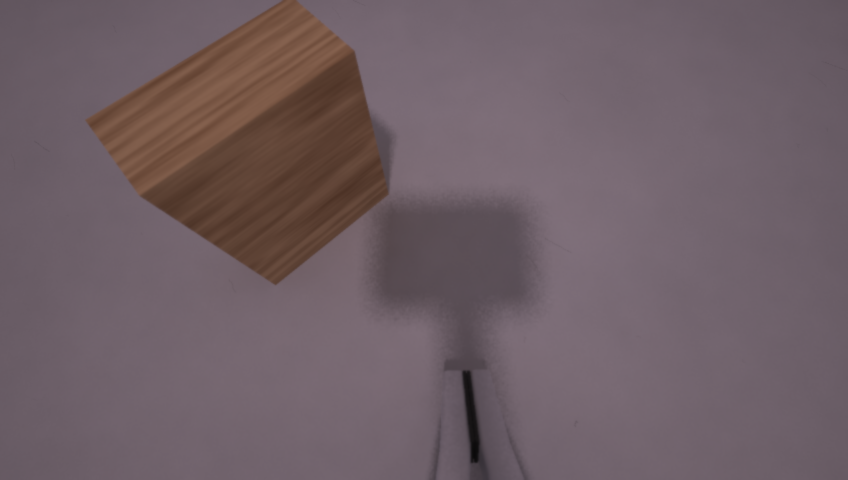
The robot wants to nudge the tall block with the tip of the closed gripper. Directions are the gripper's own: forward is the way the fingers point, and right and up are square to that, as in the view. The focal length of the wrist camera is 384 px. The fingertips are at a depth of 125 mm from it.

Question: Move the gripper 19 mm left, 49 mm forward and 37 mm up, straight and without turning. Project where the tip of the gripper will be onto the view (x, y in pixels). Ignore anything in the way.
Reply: (405, 212)

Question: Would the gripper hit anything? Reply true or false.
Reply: false

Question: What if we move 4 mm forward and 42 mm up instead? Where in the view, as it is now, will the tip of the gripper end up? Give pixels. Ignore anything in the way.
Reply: (467, 270)

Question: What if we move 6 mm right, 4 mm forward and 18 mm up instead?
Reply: (485, 332)
